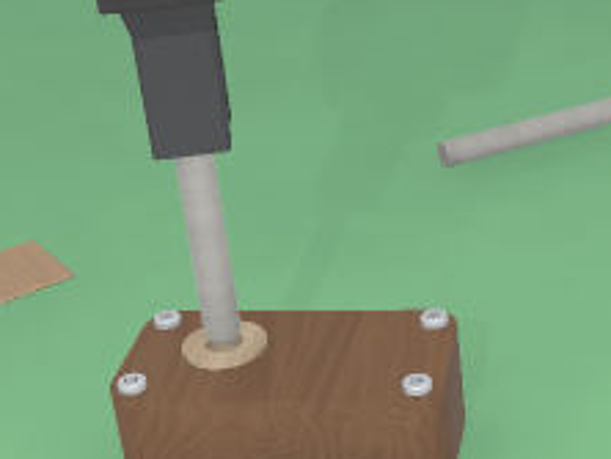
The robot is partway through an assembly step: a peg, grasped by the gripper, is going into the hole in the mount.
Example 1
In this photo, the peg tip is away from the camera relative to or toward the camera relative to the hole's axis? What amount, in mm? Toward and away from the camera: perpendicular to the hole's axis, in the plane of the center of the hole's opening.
0.0 mm
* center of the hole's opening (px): (224, 342)
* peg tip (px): (224, 341)
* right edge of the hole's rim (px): (243, 339)
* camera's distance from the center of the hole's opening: 36.5 cm
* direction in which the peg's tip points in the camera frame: [0.08, 0.89, 0.44]
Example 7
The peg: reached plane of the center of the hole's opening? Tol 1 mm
yes
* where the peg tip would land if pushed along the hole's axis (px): (224, 342)
